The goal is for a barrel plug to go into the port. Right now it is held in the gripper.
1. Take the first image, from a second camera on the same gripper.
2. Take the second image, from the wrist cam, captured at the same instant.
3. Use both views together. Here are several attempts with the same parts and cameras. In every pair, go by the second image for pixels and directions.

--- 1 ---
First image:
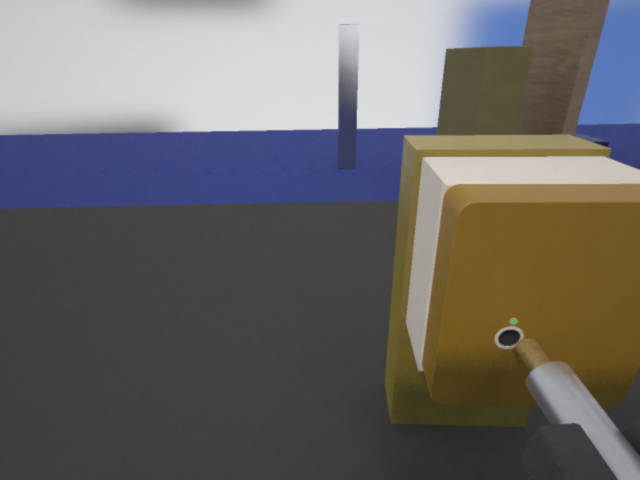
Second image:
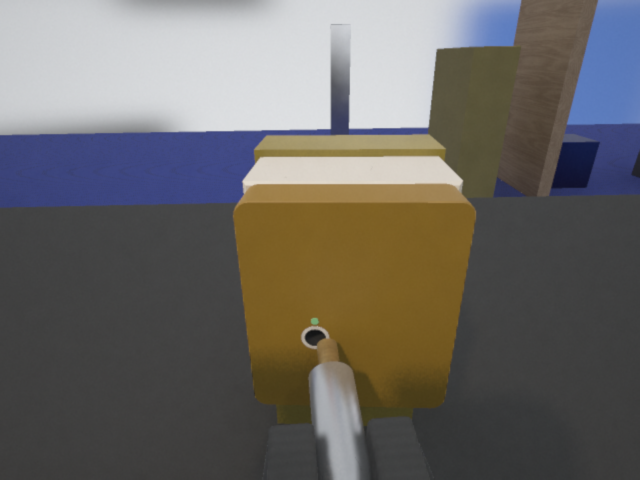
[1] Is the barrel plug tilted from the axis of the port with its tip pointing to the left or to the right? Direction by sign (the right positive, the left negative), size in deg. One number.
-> -8
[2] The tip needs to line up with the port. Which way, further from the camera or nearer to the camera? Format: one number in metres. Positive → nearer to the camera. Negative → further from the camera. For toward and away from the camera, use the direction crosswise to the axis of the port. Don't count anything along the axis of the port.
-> -0.0002
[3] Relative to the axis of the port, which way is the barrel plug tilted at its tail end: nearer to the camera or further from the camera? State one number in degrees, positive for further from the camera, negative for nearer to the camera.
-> 7
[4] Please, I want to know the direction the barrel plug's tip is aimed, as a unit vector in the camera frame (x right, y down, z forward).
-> [-0.09, -0.53, 0.84]
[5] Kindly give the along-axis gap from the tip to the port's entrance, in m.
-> 0.0022

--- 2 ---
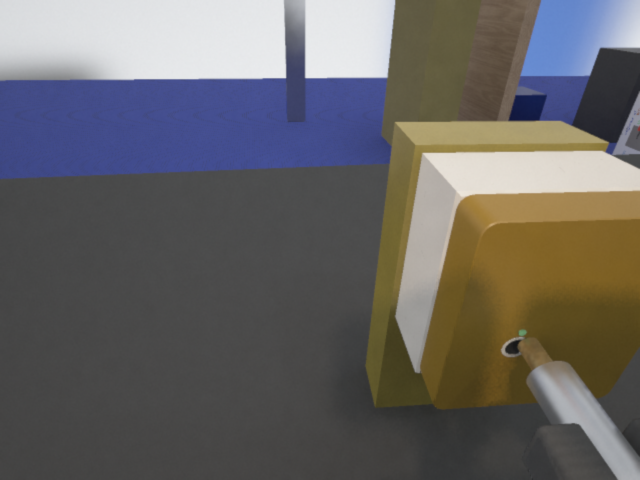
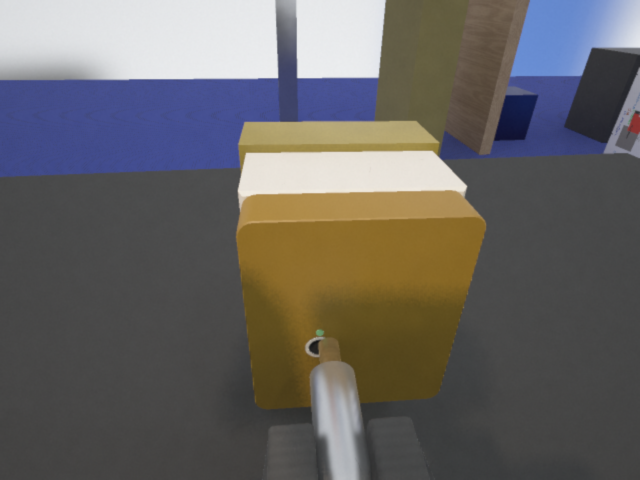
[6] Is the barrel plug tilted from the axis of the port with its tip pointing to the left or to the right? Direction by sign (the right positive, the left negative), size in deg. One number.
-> 1
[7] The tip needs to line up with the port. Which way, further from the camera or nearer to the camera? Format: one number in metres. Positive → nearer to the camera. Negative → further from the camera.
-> -0.0017
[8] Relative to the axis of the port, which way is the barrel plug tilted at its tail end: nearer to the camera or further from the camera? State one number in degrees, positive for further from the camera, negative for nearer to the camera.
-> 1
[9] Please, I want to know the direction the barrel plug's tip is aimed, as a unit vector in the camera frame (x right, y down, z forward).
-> [-0.07, -0.55, 0.84]
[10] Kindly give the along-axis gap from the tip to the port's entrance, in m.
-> 0.0002
